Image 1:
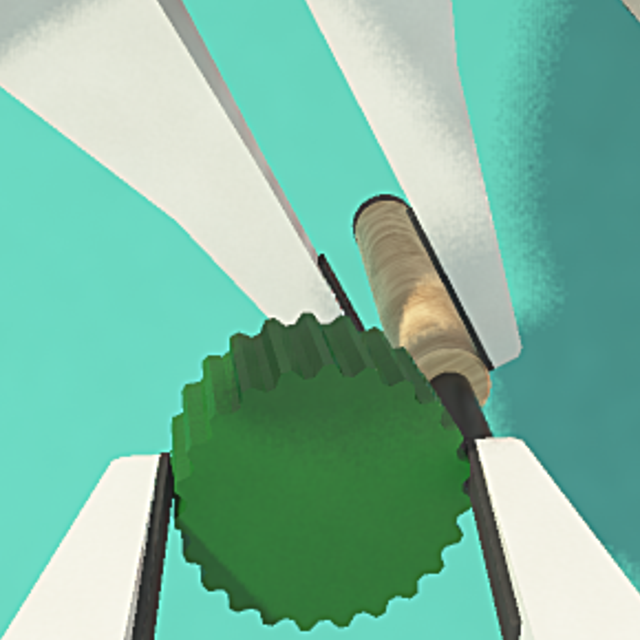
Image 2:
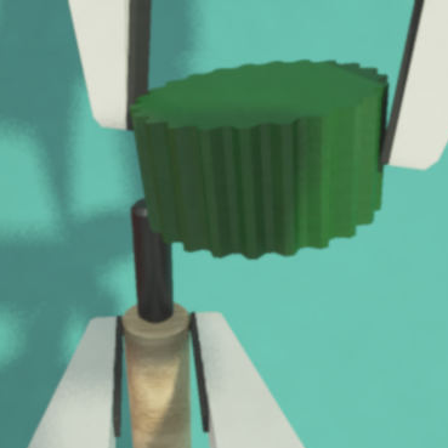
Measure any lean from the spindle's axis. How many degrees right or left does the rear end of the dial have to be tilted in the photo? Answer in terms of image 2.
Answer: 6° right.

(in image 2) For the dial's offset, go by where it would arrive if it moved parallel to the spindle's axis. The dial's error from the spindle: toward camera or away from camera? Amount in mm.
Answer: Toward camera, 19.5 mm.

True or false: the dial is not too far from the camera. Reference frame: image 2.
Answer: True

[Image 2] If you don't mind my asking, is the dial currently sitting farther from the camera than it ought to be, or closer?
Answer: closer

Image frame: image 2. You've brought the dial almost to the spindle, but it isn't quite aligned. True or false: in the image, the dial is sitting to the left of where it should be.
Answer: False

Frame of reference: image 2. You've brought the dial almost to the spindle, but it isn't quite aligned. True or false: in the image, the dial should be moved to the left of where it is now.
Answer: True
